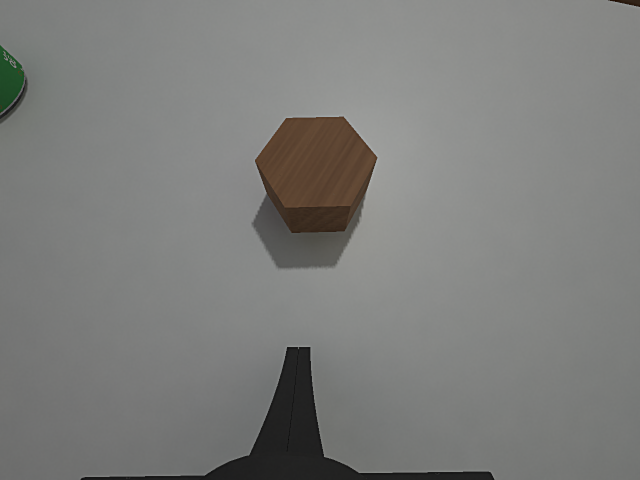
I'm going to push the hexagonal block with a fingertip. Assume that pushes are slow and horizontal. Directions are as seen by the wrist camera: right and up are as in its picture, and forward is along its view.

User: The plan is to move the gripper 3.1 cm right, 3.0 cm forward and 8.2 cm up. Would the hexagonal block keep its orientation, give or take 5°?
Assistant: No.

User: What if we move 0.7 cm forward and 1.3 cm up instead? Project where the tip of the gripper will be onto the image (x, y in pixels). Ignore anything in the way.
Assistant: [300, 325]
